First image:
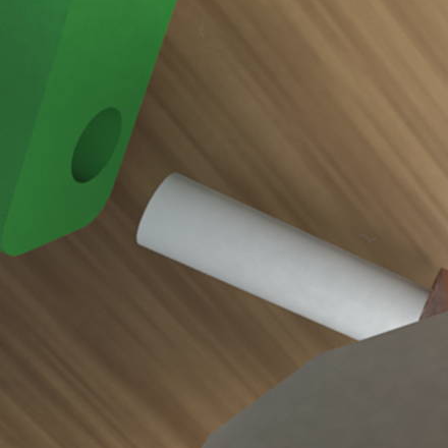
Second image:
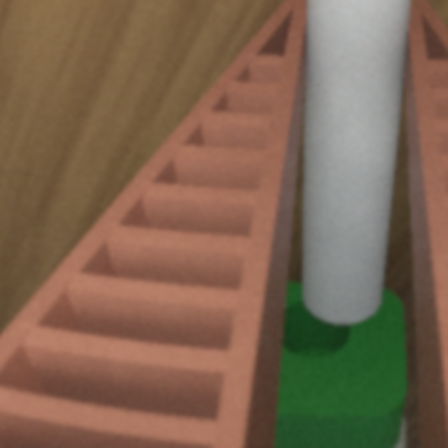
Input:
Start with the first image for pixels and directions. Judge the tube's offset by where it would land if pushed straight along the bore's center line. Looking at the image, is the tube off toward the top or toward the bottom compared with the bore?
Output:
It's off toward the bottom of the image.
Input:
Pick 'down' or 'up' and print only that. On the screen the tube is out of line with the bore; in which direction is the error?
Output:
down
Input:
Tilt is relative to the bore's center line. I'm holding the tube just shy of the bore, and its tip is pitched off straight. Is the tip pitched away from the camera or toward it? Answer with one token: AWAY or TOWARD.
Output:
TOWARD
